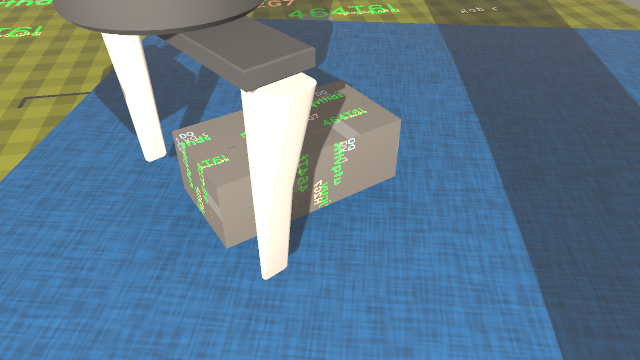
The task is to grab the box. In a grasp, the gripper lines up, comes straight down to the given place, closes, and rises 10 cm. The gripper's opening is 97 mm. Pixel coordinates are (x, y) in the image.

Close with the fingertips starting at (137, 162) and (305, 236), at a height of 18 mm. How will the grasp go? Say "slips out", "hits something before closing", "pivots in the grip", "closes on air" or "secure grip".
slips out
